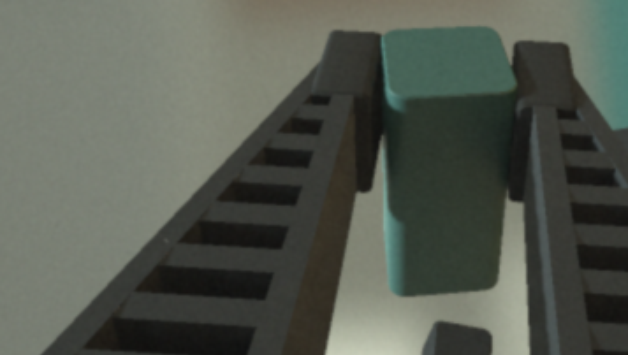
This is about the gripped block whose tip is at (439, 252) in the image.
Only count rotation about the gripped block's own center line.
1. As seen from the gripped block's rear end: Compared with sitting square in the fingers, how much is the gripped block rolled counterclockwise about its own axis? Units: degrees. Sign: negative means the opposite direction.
10.2
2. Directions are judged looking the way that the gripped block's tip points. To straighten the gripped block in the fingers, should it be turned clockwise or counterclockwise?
clockwise
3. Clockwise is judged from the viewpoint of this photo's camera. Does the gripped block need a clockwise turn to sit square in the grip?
yes
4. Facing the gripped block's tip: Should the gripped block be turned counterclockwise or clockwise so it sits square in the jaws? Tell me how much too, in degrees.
counterclockwise, 10.2°
